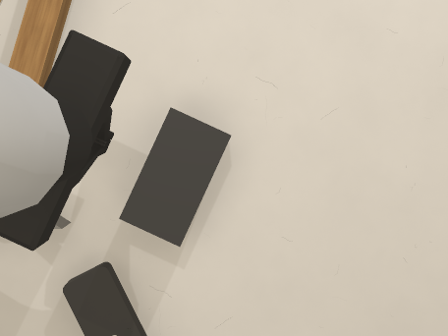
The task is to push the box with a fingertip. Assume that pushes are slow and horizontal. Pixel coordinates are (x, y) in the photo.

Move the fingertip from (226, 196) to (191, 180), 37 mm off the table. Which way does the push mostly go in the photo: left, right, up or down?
left

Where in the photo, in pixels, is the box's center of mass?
(176, 174)

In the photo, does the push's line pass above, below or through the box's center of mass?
Through it

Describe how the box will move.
It slides along with almost no turn.
